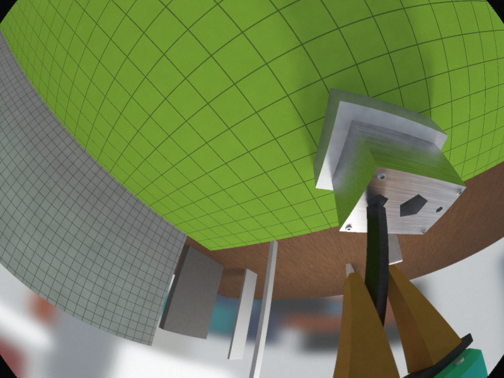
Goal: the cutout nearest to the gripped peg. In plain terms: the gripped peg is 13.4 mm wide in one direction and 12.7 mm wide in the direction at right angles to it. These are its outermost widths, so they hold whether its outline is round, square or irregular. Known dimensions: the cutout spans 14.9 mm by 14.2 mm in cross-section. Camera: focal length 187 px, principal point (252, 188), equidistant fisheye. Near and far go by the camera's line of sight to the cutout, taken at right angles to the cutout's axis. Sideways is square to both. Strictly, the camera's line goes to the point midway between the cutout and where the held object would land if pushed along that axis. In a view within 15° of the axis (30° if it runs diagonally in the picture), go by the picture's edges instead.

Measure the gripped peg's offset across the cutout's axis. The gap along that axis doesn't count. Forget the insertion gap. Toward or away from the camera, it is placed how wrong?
Too far away from the camera
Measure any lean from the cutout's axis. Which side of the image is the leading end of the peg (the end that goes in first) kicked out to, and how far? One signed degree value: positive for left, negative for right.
-10°
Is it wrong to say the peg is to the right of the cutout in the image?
Yes
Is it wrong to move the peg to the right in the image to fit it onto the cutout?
No
